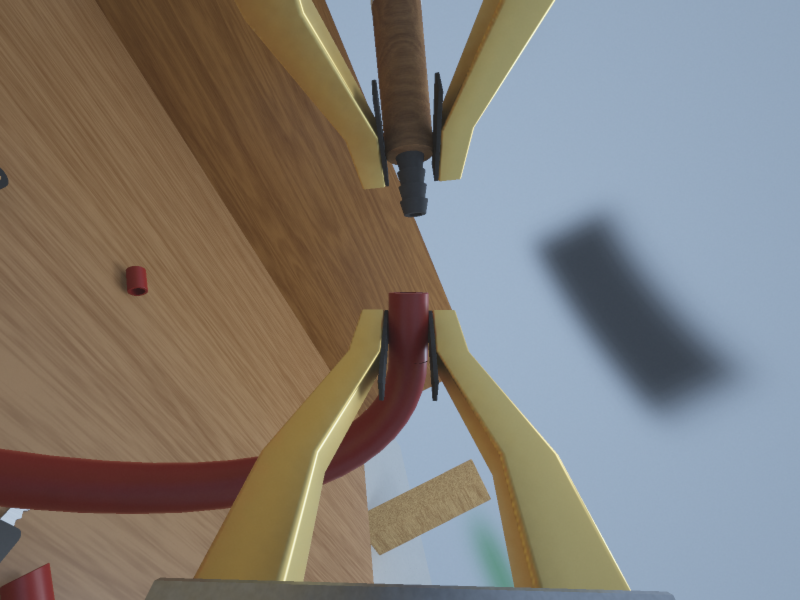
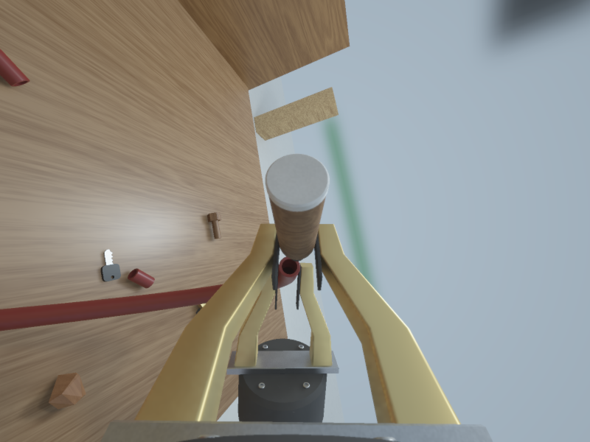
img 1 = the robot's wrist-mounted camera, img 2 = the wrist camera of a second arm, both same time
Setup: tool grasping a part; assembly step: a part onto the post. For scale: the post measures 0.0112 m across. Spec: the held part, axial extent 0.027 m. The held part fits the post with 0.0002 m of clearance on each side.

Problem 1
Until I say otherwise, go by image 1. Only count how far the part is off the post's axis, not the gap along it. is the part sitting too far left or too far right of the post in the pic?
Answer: too far left
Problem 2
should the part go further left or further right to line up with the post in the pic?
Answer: further right
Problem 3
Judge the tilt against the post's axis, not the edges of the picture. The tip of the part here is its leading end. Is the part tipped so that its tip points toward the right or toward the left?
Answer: Its tip points toward the right.
